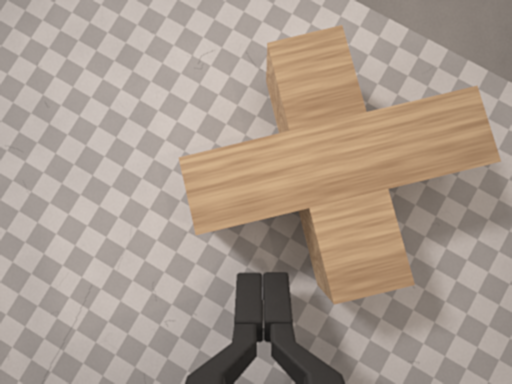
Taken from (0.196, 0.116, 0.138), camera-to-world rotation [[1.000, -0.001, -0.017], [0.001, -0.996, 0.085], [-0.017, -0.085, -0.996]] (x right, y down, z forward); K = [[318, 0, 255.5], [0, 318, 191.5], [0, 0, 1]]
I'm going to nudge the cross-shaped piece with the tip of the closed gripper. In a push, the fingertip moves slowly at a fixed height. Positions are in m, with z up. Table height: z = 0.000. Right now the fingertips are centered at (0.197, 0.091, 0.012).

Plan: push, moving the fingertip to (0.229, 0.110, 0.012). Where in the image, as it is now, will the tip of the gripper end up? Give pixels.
(344, 233)

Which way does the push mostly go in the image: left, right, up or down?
right

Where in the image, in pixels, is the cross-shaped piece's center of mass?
(328, 167)

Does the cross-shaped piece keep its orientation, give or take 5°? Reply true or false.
false
